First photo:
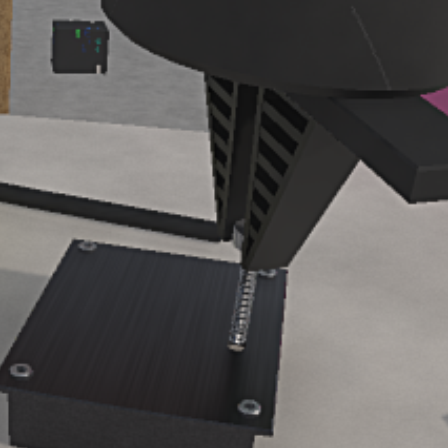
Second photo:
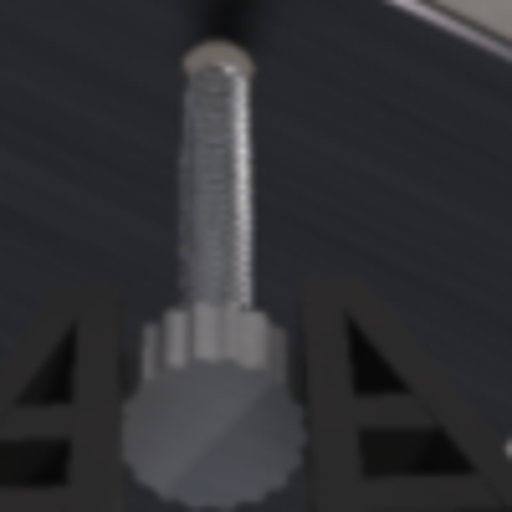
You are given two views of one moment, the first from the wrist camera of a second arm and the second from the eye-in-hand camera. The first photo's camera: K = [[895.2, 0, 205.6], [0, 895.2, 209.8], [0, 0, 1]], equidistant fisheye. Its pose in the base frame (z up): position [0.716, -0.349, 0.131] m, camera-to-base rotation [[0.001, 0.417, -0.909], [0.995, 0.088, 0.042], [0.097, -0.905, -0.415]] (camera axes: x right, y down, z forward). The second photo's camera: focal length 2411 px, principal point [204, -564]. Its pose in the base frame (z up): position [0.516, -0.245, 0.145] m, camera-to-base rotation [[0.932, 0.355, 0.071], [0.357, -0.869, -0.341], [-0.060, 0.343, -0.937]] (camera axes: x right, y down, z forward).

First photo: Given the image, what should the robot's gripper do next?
Tilt the gripped screw's tail end 2° away from the camera, pivoting on its leading end. Then guide it straight in.

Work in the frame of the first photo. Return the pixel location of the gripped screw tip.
[237, 339]

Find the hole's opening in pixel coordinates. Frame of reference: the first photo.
[236, 344]

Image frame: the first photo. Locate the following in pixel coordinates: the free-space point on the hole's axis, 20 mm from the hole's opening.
[246, 269]

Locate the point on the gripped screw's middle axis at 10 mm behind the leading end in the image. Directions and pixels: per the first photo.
[243, 303]

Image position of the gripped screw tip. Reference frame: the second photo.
[217, 87]

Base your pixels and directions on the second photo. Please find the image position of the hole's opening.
[218, 73]

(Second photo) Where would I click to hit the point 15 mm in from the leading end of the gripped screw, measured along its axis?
[215, 246]

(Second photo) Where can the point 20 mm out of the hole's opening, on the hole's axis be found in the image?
[198, 290]

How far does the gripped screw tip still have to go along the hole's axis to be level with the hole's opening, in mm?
1.5 mm

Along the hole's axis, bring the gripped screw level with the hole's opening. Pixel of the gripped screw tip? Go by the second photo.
[218, 73]

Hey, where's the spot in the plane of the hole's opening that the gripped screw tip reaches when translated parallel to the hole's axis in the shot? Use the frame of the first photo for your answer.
[236, 344]

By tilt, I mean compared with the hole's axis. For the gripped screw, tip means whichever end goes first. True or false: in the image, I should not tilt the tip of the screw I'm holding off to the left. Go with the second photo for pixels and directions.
True
